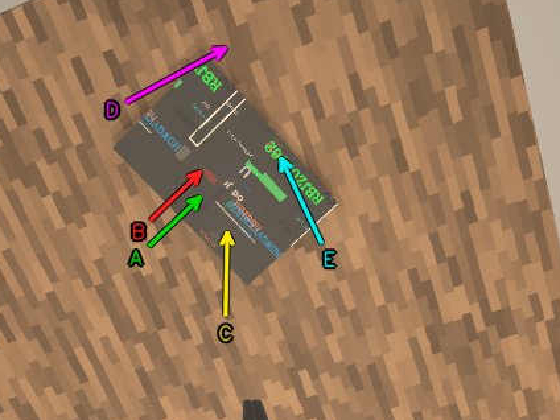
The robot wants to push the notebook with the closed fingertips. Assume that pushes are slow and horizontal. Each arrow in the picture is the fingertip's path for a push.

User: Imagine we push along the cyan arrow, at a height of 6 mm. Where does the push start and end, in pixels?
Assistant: From (321, 242) to (281, 159)

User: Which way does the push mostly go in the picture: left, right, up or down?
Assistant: up

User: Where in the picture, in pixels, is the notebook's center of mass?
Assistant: (226, 176)

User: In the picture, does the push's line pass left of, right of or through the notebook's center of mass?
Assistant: Right of it

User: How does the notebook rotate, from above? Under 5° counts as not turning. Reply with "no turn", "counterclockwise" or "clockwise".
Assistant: counterclockwise
